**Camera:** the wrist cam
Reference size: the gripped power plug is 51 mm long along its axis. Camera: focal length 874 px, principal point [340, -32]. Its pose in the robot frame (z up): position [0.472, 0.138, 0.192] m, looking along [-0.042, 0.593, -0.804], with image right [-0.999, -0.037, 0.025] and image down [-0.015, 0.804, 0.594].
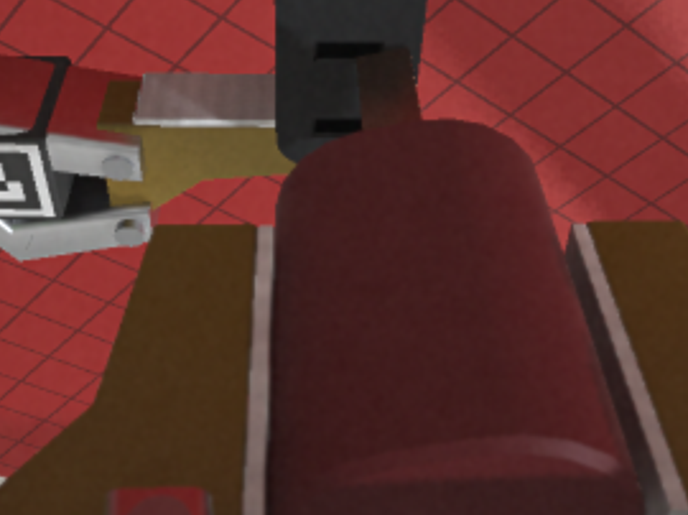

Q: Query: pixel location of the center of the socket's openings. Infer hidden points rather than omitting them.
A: [346, 91]
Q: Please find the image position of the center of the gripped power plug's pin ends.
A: [392, 96]
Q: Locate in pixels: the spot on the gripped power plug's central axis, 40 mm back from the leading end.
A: [437, 407]
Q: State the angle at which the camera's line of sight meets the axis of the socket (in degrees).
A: 45°
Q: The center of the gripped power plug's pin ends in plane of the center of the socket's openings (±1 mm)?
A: Yes
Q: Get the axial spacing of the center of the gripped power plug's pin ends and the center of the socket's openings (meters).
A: 0.0008 m
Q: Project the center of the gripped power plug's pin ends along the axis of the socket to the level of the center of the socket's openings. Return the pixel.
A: [392, 91]
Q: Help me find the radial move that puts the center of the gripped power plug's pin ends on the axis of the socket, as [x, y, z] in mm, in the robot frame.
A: [5.6, -0.1, 0.1]
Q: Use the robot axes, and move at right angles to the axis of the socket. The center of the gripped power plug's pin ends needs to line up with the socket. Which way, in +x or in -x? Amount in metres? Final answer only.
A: +x, 0.0056 m
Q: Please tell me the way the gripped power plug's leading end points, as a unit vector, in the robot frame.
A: [0.01, 0.10, -1.00]
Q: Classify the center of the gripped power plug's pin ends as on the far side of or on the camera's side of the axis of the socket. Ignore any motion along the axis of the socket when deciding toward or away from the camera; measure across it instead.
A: Far side
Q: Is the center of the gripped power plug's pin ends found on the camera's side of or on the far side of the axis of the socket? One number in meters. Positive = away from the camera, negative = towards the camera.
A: 0.0008
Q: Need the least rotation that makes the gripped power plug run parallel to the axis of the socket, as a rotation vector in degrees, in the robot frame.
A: [-6, -1, 0]
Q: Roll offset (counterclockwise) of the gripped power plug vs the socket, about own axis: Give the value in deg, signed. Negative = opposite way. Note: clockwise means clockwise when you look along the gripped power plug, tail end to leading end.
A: 14
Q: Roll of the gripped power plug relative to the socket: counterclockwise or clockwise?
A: Counterclockwise
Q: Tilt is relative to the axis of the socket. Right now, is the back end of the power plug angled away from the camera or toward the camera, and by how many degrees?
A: Toward the camera, 6 degrees
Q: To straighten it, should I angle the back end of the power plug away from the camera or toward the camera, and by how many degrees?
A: Away from the camera, 6 degrees
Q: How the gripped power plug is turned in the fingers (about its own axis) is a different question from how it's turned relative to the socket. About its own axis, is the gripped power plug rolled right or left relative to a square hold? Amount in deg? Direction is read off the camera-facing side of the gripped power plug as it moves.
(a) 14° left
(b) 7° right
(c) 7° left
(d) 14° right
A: a
